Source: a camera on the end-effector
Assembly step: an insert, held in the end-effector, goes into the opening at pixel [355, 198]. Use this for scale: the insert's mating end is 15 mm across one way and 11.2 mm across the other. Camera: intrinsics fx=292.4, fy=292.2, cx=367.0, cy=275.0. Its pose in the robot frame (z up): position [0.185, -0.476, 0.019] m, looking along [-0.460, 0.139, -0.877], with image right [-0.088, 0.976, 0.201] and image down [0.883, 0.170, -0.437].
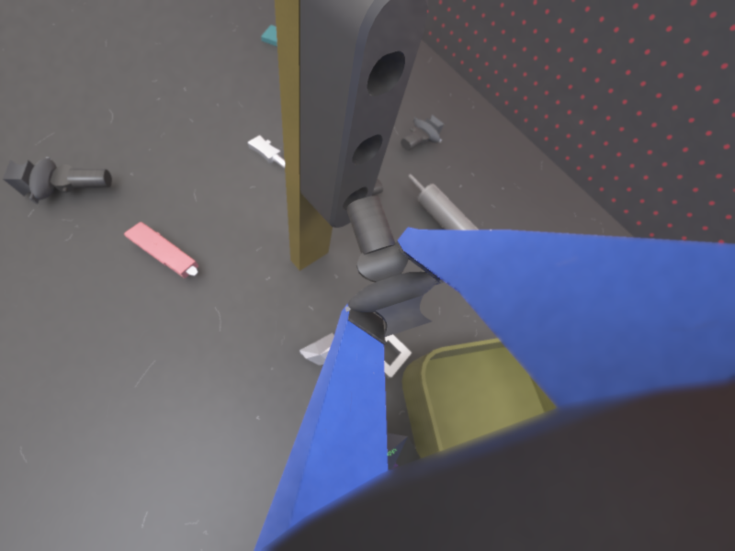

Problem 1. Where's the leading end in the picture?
[363, 203]
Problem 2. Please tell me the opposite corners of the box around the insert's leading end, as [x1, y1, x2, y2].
[347, 196, 378, 211]
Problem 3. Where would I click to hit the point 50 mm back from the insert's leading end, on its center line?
[401, 315]
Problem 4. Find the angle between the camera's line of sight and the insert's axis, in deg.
67°
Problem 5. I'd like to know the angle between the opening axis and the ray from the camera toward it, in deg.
66°
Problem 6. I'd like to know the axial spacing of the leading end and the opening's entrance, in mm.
13 mm
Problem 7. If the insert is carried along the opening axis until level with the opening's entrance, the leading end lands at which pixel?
[344, 184]
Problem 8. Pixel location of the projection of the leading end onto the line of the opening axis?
[372, 215]
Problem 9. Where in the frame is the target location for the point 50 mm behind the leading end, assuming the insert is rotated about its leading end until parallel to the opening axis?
[446, 289]
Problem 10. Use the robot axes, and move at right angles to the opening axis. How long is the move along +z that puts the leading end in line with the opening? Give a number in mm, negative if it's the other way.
-16
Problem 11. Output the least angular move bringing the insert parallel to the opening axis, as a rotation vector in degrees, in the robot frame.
[8, -8, 21]
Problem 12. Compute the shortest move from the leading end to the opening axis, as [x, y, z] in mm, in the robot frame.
[-7.5, 6.9, -15.7]
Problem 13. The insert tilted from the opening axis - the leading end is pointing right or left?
Right
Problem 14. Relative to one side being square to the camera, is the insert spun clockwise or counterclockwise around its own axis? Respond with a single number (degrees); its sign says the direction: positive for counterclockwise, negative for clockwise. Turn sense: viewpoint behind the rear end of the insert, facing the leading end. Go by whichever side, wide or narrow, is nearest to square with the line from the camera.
-6
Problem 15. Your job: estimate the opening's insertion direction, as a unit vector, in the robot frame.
[-0.68, -0.73, 0.00]
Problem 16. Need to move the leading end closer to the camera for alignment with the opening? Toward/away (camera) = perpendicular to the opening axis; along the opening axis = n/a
No
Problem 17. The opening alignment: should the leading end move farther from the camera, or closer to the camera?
Farther
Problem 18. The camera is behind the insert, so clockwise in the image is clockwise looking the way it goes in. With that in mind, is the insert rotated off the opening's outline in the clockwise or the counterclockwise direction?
It's rotated off in the counterclockwise direction.
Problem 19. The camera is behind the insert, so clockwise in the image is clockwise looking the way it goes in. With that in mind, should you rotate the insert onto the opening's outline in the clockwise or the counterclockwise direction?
Rotate it in the clockwise direction.
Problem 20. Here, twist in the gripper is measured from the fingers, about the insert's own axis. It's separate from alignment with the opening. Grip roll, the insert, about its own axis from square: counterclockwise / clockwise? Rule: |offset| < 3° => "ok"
Clockwise
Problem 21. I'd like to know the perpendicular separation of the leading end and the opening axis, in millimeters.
19 mm
